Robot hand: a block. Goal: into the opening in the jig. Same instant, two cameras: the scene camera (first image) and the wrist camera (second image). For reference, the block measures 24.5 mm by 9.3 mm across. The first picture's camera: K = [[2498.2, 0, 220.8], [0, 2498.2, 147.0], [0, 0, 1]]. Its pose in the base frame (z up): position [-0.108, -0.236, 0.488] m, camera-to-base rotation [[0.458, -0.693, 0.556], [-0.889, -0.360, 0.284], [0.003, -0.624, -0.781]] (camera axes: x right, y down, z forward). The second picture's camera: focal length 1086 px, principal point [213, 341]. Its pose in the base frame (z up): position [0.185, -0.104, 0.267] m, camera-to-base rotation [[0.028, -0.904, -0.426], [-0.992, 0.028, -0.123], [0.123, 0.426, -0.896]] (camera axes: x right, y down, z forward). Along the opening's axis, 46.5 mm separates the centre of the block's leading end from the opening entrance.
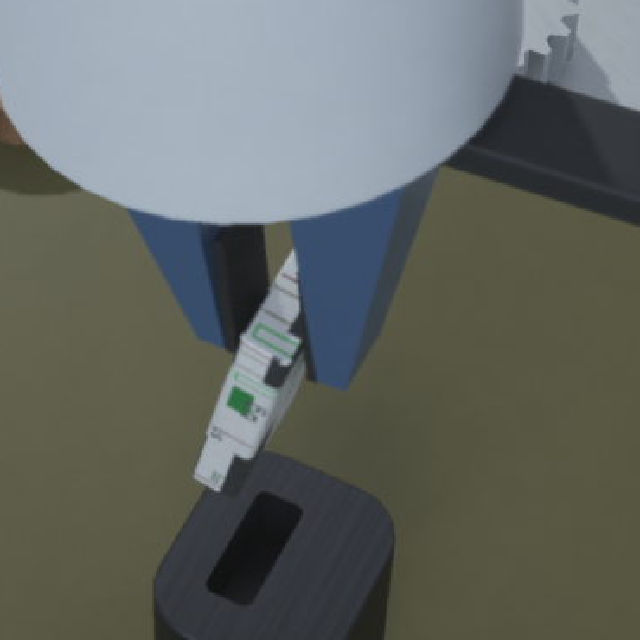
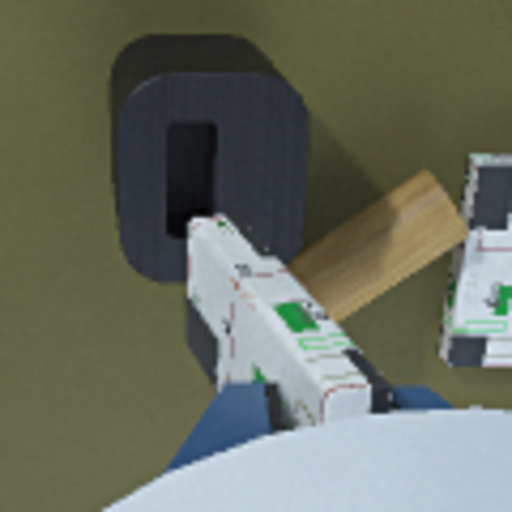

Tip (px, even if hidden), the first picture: [242, 436]
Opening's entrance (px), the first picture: [254, 548]
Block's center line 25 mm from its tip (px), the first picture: [264, 379]
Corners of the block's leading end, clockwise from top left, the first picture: [252, 376], [291, 398], [232, 498], [193, 475]
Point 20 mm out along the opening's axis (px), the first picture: [256, 496]
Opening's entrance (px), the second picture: [191, 181]
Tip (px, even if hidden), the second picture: [211, 281]
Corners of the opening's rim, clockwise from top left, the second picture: [167, 120], [217, 120], [214, 237], [166, 238]
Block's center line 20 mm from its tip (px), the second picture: [251, 334]
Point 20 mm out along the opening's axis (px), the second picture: [202, 211]
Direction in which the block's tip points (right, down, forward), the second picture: [-0.31, -0.47, 0.83]
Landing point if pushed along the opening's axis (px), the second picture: [185, 198]
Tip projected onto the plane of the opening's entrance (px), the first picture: [240, 560]
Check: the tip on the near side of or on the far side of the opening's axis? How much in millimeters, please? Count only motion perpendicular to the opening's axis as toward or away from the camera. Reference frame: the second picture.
Far side, 3.2 mm
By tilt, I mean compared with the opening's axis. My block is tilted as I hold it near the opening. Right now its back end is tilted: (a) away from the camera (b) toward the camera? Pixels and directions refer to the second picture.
a
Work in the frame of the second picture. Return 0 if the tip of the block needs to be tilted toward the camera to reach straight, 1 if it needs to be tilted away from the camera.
1
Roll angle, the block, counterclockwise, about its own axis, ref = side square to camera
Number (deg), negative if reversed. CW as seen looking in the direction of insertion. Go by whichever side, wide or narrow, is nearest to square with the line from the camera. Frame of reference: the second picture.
-35
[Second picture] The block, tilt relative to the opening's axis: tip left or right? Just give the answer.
Left
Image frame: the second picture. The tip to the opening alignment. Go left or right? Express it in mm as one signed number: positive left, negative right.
-2.5
